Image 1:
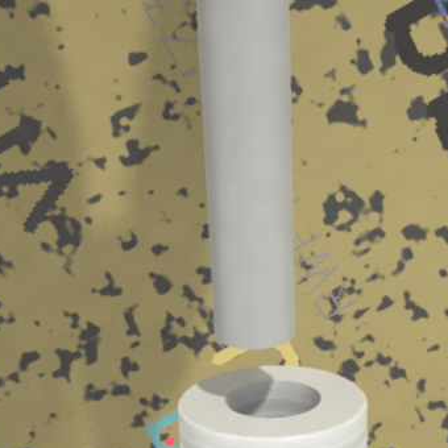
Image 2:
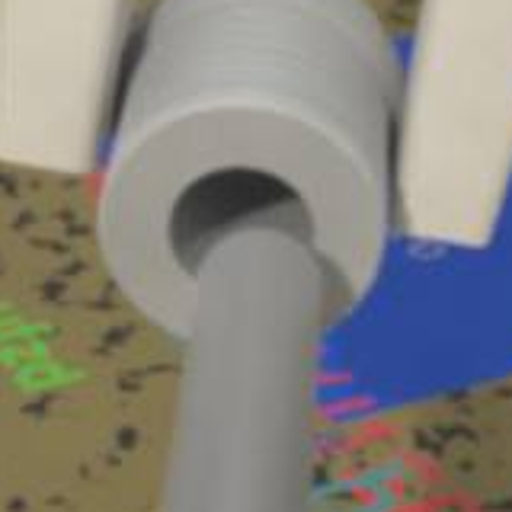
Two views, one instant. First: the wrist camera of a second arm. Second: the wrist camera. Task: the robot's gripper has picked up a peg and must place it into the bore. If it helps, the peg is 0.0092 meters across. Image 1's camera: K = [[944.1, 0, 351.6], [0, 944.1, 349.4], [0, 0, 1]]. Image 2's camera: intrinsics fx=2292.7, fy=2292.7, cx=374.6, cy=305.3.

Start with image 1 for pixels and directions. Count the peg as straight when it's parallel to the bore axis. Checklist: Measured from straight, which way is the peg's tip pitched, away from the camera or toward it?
The tip is pitched 3° away from the camera.

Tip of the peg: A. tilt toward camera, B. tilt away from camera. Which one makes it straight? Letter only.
A

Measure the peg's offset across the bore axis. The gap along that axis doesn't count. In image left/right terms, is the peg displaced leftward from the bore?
Yes

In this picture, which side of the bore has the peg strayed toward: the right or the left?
It has strayed toward the left.
